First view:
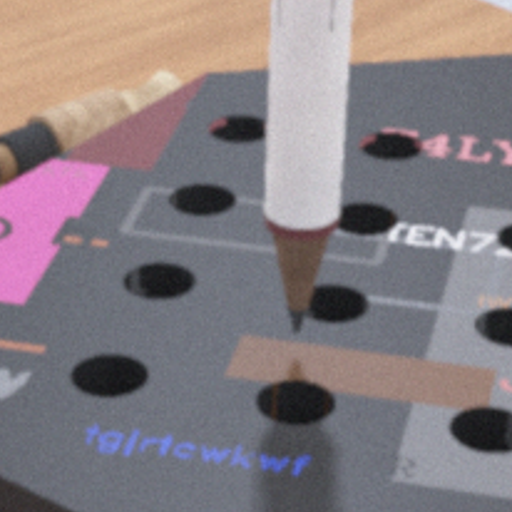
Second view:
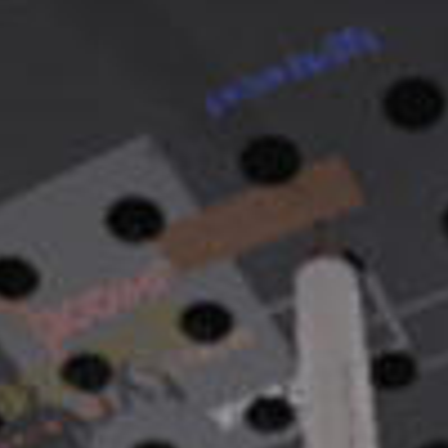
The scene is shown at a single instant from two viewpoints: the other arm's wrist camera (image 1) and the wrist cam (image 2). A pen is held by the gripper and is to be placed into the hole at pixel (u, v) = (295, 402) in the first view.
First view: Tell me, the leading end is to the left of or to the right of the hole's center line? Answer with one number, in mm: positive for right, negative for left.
-0.3
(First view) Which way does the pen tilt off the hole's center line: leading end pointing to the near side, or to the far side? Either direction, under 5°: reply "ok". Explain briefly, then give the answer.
If it were straight, the pen would be seen about 58° from end-on
It's seen about 58° from end-on
Its rear end leans 58 - 58 = 0°
Final answer: ok
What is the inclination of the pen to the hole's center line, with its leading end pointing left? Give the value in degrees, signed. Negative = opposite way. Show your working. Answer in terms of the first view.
Leading end at (296, 330)
30 mm back along its center line: (306, 118)
If it were straight, that would be at (306, 118)
The difference has a component of 0.0 px left
At about 8.28 px/mm, that's 0.0 / 8.28 = 0.0 mm
Its rear end leans asin(0.0 / 30) = 0° that way
Final answer: 0
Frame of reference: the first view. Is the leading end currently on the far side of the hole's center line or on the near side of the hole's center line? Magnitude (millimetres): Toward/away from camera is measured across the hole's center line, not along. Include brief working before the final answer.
The first view: leading end at (296, 330), hole at (295, 402)
The second view: leading end at (319, 221), hole at (270, 161)
Let g be the gap along the axis, d the offset away from the first view's camera, and s the offset to the right in the first view
s ≈ -0.3 mm
In the first view it looks 9.4 mm out along the axis: 0.83 g + 0.56 d = 9.4
In the second view it looks 7.4 mm across the axis (right is positive): 0.56 d - 0.83 s = 7.4
Solving: g = 2.7 mm, d = 12.8 mm
Final answer: Far side, 12.8 mm
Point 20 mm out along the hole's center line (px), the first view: (302, 263)
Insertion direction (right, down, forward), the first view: [0.01, 0.76, 0.65]
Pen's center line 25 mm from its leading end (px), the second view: (328, 312)
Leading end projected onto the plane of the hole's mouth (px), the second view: (318, 212)
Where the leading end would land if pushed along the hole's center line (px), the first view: (295, 348)
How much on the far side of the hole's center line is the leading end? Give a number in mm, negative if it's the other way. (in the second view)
10.5
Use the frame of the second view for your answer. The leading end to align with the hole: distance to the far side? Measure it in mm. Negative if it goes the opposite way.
-10.5
